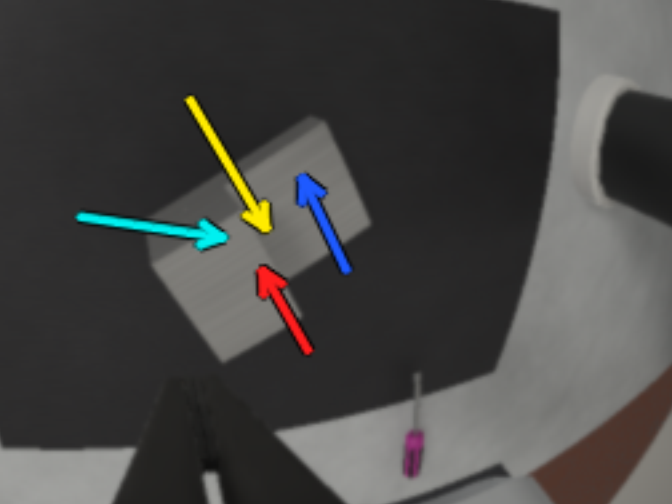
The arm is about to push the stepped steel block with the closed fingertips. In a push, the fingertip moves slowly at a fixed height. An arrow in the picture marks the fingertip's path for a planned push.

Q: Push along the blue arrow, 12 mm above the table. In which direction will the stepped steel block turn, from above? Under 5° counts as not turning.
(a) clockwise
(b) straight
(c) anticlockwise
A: c
